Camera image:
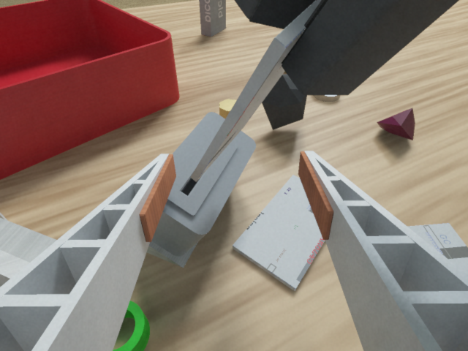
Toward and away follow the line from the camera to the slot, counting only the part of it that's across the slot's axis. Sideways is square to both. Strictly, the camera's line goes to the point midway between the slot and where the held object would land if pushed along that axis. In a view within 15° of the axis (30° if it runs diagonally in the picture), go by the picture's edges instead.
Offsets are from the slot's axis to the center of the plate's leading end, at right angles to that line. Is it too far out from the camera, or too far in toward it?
Too far in toward the camera, 3 mm.
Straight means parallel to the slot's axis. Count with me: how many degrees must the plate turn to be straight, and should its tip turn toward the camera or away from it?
8.0 degrees, toward the camera.
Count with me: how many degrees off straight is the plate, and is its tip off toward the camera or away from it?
8.0 degrees, away from the camera.
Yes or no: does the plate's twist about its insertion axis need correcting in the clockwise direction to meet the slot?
No
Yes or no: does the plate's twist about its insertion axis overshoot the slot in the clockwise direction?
Yes
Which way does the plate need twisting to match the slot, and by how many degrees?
Counterclockwise, 5.5°
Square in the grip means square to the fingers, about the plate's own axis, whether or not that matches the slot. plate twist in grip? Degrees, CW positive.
-29.8°
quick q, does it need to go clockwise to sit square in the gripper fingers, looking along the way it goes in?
yes
